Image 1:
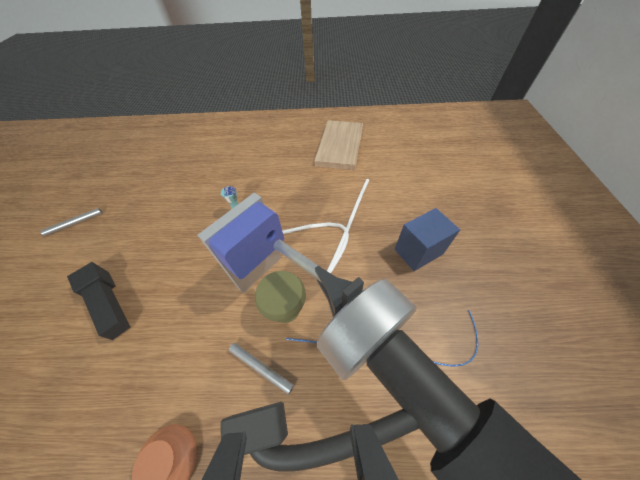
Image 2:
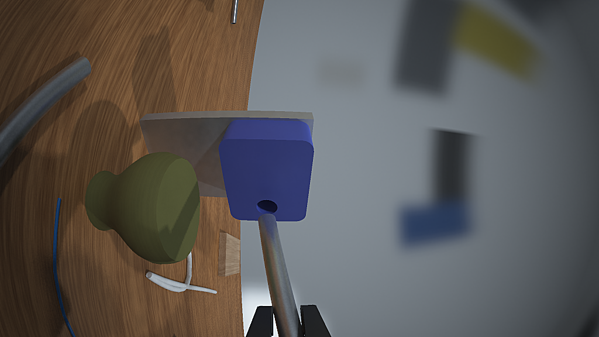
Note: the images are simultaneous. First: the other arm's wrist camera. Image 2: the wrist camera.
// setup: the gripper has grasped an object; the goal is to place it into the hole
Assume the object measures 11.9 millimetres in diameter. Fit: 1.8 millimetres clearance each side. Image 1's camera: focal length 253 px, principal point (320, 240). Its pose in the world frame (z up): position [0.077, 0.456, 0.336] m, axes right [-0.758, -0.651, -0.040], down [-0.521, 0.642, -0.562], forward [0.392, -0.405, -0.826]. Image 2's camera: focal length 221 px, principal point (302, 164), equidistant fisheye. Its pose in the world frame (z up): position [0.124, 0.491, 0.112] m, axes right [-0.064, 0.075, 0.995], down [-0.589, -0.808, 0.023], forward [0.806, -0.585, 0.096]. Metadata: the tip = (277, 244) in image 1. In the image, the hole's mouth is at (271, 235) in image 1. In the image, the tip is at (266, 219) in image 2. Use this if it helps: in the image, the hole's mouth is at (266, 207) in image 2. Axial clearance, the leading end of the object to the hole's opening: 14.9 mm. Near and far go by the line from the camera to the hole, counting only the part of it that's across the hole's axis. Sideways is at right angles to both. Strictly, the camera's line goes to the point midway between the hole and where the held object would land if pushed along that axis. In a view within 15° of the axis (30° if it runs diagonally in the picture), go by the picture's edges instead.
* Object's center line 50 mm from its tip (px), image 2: (280, 287)
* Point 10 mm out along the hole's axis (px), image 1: (277, 240)
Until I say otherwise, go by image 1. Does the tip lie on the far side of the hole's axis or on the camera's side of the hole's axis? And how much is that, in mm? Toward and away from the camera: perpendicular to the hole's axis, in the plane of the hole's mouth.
Camera's side, 2.1 mm
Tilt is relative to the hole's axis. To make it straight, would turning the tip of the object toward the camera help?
Yes
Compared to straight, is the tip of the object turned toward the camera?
No
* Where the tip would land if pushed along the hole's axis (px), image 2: (267, 203)
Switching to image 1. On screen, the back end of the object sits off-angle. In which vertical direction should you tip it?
Down
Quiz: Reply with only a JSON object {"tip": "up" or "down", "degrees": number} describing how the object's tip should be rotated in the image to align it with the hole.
{"tip": "up", "degrees": 2.0}
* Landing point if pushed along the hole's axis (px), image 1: (268, 237)
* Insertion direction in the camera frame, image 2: [-0.06, -0.59, 0.81]
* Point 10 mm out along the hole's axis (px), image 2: (266, 217)
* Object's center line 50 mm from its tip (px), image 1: (309, 266)
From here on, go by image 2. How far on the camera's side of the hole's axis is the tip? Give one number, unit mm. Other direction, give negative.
4.1
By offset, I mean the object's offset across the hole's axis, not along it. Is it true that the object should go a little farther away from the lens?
Yes
